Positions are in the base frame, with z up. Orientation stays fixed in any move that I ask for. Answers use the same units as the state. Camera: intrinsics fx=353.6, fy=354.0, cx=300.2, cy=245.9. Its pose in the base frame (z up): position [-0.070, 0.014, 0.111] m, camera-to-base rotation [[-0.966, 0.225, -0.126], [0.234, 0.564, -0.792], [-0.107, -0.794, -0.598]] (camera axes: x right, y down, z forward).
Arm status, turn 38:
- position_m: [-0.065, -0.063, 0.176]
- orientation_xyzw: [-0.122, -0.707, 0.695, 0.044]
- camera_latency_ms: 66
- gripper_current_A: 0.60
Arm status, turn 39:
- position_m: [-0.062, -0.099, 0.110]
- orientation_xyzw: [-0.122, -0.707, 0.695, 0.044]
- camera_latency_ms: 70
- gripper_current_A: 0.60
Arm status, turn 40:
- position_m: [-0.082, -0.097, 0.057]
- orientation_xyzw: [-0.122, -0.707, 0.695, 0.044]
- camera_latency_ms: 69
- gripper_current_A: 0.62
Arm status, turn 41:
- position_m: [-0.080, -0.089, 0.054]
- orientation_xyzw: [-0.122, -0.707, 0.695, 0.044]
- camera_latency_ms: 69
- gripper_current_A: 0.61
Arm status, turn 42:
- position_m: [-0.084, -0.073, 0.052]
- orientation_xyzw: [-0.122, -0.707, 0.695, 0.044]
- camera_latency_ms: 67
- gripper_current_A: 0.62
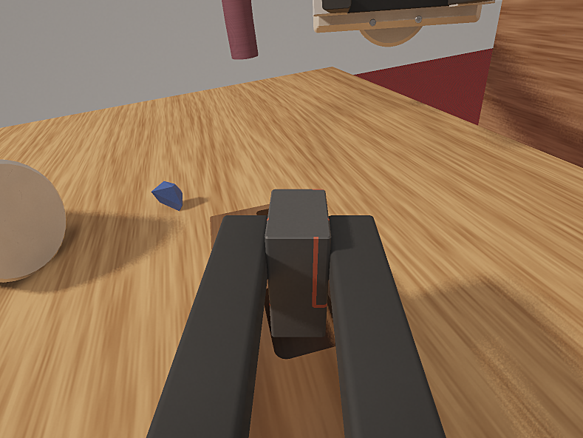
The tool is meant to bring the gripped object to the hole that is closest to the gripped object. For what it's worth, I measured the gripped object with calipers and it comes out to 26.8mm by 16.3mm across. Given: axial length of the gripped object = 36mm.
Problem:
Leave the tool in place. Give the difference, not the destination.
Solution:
[0.000, 0.000, 0.000]
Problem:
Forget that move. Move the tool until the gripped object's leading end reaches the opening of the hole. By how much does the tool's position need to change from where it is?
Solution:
[0.000, -0.001, -0.005]
